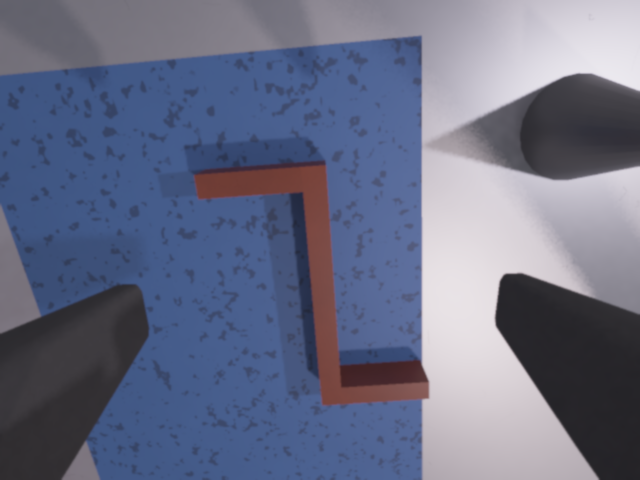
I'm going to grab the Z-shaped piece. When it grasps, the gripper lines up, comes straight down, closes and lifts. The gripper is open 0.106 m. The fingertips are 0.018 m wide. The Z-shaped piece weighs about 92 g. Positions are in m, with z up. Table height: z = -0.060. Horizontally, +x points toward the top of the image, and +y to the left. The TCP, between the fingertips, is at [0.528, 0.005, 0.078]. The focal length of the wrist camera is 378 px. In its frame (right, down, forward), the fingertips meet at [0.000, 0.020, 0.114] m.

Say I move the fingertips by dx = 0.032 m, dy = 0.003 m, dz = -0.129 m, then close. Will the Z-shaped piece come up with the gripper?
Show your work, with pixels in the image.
Open fingertips: [226, 156] and [403, 151]
Their height above the table: 0.009 m
Way in: a finger hits the Z-shaped piece at [219, 173].
Answer: No.

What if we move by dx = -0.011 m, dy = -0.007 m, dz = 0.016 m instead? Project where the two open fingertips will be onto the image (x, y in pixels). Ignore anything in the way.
[153, 375] and [545, 364]

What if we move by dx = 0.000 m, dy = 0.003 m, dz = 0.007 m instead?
[124, 322] and [497, 311]
